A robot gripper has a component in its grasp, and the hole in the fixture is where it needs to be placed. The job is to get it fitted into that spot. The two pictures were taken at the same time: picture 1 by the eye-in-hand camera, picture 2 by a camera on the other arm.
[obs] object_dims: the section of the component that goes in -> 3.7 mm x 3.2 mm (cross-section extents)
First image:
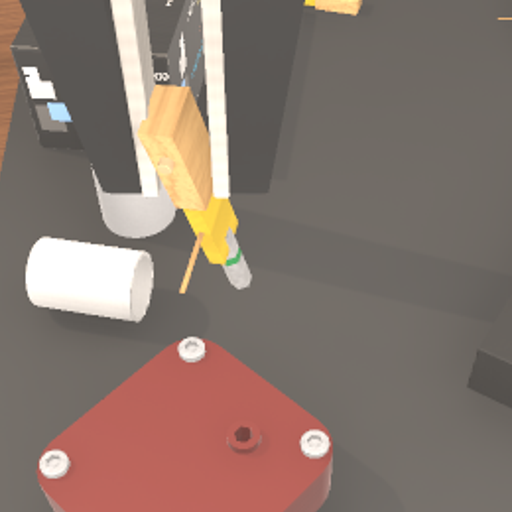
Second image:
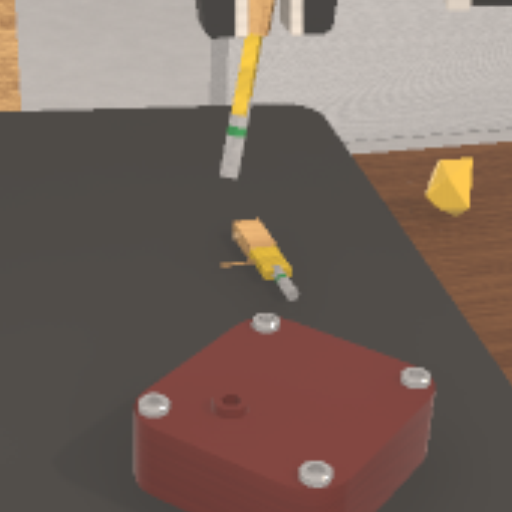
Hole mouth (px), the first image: (243, 434)
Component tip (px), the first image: (241, 280)
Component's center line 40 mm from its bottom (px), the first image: (167, 119)
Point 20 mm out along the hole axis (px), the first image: (238, 382)
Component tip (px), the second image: (228, 176)
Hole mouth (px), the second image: (231, 399)
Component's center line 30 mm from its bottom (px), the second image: (258, 10)
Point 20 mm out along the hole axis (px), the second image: (234, 314)
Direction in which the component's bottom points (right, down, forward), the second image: [-0.19, 0.94, 0.27]
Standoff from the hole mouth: 49.5 mm
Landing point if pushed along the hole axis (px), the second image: (221, 401)
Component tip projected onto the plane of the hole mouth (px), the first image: (253, 432)

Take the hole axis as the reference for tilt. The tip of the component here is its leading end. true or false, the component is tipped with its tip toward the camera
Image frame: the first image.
false

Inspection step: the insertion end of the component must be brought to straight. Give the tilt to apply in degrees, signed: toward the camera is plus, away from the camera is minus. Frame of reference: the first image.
10°

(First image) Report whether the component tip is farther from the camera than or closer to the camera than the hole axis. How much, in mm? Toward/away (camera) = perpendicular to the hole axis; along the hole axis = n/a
Farther, 0.2 mm

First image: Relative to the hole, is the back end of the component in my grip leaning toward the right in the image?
No

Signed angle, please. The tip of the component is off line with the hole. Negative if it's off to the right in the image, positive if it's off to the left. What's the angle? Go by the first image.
-11°

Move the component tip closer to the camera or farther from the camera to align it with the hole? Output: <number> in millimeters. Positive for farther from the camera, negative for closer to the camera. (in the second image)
0.7
